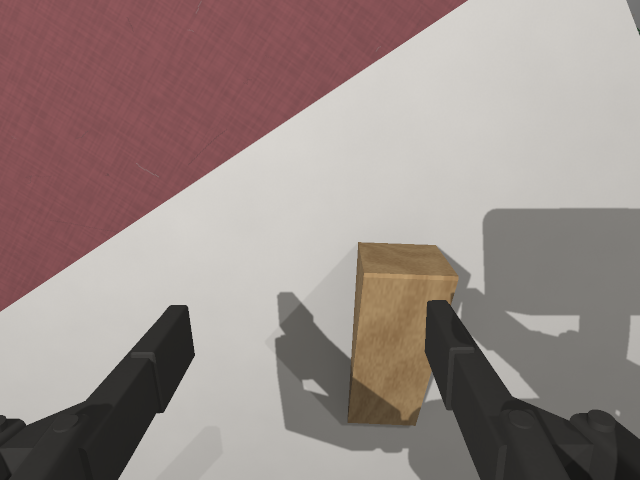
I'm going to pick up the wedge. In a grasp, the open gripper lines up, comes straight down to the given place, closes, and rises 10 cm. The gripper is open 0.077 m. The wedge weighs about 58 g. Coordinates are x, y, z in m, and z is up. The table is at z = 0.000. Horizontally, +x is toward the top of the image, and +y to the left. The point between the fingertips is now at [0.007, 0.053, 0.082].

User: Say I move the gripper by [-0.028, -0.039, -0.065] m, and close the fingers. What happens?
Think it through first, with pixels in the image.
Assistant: Open fingertips: [317, 314] and [474, 312]
Their height above the table: 0.018 m
Way in: clear.
The fingers overlap it by 0.017 m from their tips.
Width at the pads: 0.039 m
Once gripped, the pads press on it head-on.
Weight: about 58 g
Center of mass: [394, 325], 0.009 m horizontally from the middle of where it's gripped
The pads can hold that.
Answer: It's held firmly, and lifts cleanly.
